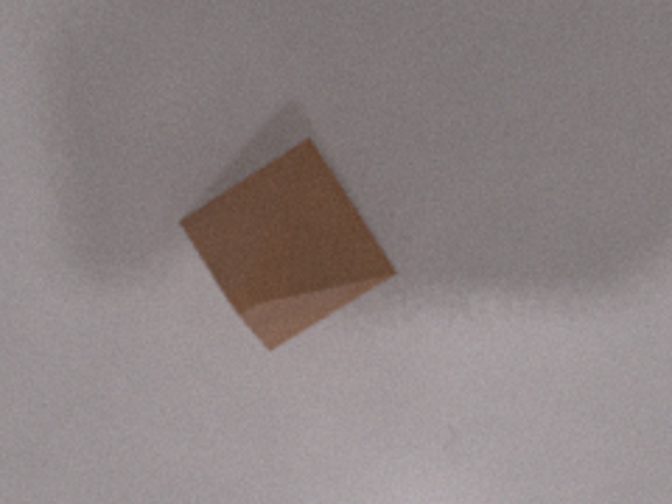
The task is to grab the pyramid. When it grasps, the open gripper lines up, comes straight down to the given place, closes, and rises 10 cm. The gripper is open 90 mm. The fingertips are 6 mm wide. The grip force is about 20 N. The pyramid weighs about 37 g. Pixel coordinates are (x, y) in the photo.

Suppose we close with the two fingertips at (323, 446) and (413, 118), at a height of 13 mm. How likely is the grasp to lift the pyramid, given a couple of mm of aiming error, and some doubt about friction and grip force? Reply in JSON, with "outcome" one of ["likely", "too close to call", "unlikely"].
{"outcome": "unlikely"}
